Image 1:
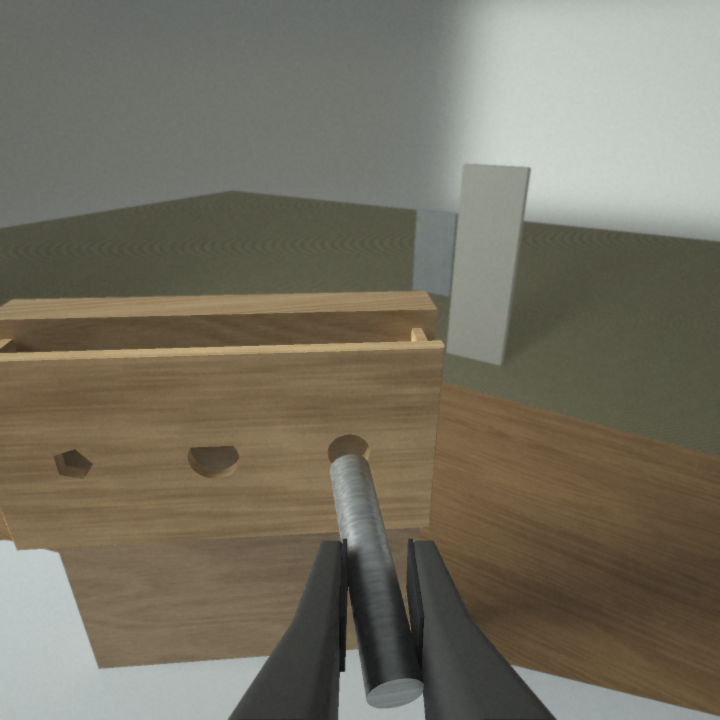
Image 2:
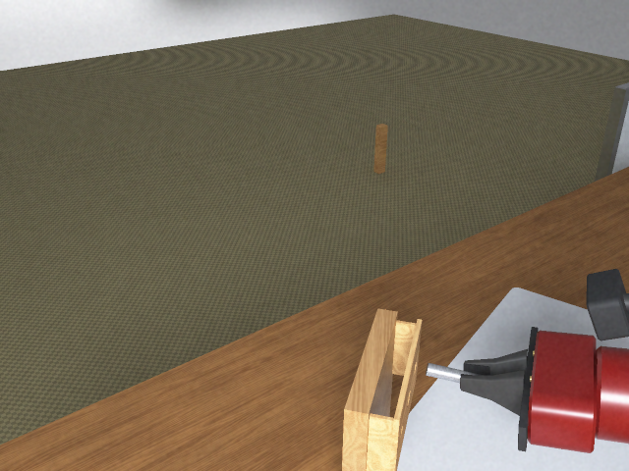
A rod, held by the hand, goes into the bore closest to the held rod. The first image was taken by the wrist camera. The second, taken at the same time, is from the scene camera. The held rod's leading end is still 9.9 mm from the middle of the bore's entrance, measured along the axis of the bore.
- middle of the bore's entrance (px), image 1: [348, 452]
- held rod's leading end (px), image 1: [349, 468]
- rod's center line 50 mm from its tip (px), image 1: [387, 653]
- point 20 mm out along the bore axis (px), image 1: [353, 498]
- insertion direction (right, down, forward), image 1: [-0.08, -0.44, 0.90]
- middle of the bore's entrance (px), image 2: [415, 368]
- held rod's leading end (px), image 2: [426, 369]
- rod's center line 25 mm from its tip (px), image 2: [455, 375]
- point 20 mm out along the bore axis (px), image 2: [438, 372]
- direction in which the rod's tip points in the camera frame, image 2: [-0.97, -0.21, 0.09]
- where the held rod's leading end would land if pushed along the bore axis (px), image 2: [415, 367]
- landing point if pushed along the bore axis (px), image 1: [347, 447]
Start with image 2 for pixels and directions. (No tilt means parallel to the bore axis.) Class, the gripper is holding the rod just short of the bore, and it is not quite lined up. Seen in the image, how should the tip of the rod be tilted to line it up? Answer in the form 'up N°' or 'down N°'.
down 3°
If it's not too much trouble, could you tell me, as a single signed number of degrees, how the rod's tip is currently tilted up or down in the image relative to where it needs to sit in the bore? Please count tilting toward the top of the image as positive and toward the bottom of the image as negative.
+3°
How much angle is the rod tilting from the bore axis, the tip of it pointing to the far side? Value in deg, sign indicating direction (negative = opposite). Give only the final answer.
-9
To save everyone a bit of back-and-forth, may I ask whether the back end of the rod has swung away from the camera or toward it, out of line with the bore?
Away
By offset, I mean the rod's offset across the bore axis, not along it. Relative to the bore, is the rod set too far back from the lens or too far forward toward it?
Too far forward toward the lens, 1.3 mm.
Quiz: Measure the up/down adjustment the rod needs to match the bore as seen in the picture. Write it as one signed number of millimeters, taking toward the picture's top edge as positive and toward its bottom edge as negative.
-1.1 mm
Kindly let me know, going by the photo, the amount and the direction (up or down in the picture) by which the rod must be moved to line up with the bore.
Down, 1.1 mm
